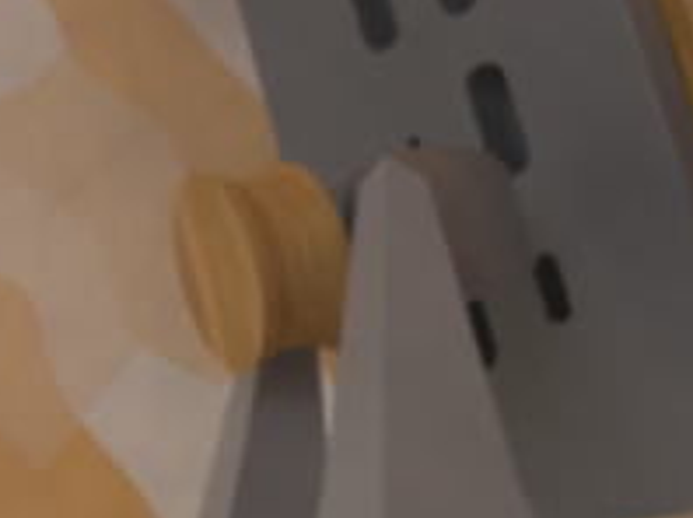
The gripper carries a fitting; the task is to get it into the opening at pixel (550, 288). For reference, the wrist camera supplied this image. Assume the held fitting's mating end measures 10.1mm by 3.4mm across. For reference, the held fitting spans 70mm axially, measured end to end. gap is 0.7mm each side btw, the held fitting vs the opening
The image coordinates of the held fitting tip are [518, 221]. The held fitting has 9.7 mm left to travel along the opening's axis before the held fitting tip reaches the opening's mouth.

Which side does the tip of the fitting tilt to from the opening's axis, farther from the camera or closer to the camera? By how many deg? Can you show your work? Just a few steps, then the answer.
If it were straight, the fitting would be seen about 31° from end-on
It's seen about 31° from end-on
Its rear end leans 31 - 31 = 0°
Answer: 0°
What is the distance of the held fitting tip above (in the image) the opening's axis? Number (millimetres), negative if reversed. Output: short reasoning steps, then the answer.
Tip at [518, 221], opening at [550, 288]
Gap along the axis ≈ 9.7 mm
Pushed straight in, it lands at [549, 215]
Its miss has a component of 71.5 px up in the image
Scale that way ≈ 6.22 px/mm
Offset = 71.5 / 6.22 = 11.5 mm
Answer: 11.5
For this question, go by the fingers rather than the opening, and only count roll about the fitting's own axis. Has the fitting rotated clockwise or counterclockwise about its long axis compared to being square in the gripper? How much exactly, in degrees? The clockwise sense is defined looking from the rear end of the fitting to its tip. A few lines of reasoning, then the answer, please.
Across its tip, its midline runs from [510, 197] to [526, 244]
Square in the fingers, that would run from [503, 202] to [533, 240]
So it's rolled about 23° clockwise
Answer: clockwise, 23°
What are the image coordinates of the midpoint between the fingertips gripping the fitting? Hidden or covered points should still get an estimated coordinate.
[336, 238]
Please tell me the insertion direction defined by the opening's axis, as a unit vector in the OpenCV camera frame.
[0.62, -0.01, 0.78]
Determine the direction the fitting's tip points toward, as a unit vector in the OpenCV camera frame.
[0.61, 0.01, 0.79]
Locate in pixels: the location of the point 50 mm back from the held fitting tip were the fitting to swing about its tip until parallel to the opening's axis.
[318, 259]
